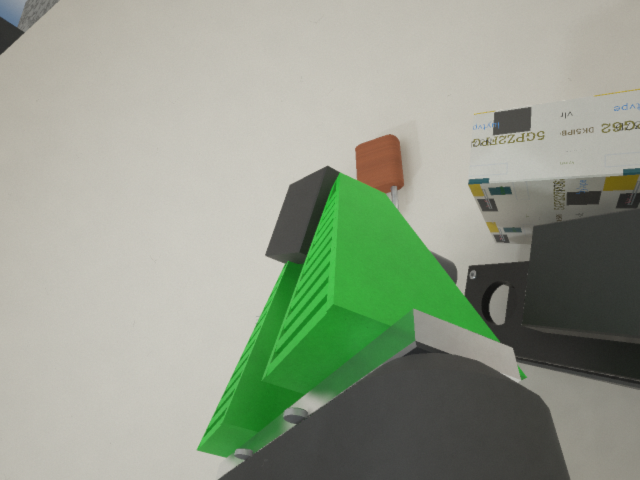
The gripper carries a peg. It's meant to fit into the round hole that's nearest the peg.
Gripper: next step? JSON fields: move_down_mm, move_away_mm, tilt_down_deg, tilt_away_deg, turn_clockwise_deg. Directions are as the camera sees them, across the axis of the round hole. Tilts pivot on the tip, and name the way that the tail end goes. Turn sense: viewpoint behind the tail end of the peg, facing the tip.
{"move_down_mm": 1.2, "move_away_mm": -0.8, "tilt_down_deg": 6, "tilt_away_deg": 6, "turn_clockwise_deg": 0}
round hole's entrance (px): (498, 302)
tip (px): (438, 280)
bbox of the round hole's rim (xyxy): [481, 280, 517, 324]
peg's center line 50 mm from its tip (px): (345, 237)
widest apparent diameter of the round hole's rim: 45 px
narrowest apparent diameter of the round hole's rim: 35 px
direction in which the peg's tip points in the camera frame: [0.83, 0.37, 0.41]
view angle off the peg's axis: 47.7°
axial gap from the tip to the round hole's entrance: 34.0 mm
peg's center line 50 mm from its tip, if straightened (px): (336, 248)
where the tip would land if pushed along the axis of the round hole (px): (497, 299)
